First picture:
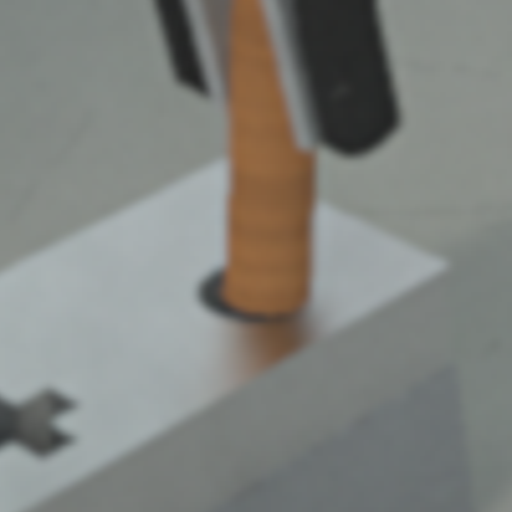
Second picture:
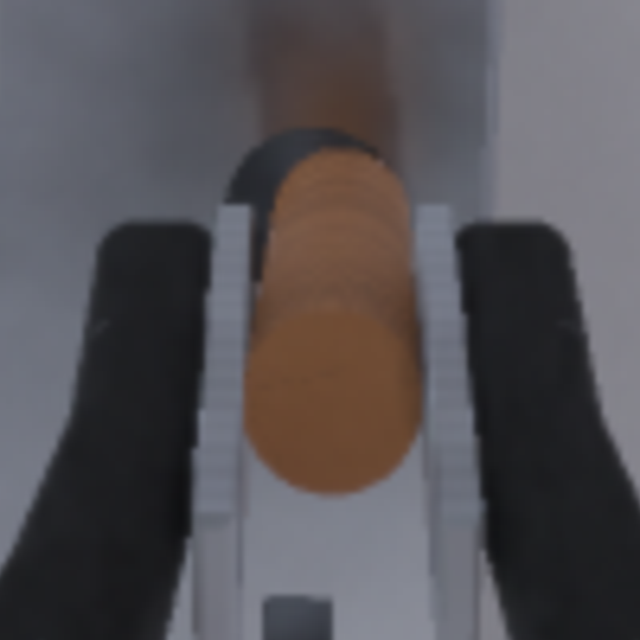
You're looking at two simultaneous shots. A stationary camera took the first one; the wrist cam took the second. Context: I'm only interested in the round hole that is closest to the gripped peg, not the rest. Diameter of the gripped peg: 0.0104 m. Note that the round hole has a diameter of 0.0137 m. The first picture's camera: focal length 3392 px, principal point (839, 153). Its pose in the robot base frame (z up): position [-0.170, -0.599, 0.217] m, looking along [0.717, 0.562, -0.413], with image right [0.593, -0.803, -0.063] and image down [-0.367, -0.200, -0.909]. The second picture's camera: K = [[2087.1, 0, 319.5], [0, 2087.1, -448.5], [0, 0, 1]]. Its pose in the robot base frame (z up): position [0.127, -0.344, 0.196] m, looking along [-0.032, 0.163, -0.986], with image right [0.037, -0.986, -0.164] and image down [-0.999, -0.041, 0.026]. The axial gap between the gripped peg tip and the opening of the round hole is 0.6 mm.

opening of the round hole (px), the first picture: (254, 290)
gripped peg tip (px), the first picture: (268, 292)
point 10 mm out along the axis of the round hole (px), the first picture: (253, 219)
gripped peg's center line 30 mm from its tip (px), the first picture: (276, 61)
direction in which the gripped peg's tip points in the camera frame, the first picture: [-0.10, 0.90, 0.42]
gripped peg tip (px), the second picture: (341, 218)
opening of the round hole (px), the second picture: (313, 215)
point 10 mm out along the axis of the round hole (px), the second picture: (312, 263)
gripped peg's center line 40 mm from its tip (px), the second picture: (331, 399)
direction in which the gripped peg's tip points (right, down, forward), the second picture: [0.03, 0.06, 1.00]
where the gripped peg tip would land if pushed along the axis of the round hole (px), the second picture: (341, 215)
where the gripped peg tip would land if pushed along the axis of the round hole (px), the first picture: (268, 297)
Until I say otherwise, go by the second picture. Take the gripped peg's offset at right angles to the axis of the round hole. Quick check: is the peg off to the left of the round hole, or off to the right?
It's off to the right.
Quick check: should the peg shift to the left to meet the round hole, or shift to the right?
It should shift to the left.
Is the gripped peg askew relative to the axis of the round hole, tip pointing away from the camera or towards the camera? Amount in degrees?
away, 5 degrees
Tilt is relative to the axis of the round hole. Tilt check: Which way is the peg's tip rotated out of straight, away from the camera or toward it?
The tip is rotated 5° away from the camera.
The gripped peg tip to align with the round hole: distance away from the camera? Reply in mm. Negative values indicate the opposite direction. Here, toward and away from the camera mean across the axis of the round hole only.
0.0
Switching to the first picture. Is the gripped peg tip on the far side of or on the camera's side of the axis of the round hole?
camera's side
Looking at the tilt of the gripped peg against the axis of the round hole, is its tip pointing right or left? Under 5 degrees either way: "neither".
neither
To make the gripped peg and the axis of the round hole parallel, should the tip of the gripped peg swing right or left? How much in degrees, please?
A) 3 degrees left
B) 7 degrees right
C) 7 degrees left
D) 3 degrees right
D
